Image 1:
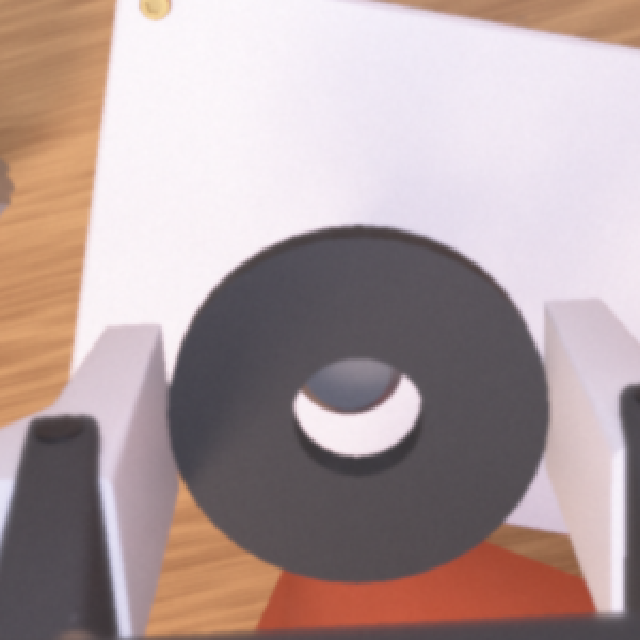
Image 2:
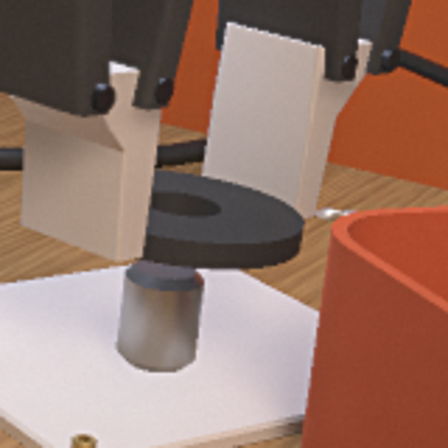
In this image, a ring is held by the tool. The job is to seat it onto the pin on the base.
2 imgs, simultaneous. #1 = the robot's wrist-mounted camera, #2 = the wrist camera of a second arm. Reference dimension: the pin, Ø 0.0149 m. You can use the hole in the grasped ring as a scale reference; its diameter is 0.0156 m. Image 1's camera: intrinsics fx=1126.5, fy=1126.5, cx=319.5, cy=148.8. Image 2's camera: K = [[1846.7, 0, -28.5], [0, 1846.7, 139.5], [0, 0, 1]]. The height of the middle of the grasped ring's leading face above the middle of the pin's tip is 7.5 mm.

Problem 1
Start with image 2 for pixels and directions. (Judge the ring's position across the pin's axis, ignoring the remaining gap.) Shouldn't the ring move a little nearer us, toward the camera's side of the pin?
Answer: Yes
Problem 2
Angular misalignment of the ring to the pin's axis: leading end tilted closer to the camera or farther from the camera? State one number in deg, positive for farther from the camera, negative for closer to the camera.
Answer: -2
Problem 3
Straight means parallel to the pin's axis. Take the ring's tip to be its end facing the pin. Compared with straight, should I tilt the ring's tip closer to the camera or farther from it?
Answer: Farther from the camera.
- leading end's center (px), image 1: (357, 398)
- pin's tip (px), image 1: (347, 370)
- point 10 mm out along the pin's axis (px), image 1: (345, 407)
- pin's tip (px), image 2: (165, 268)
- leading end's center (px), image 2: (175, 229)
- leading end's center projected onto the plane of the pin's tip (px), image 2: (171, 267)
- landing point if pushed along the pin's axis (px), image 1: (358, 371)
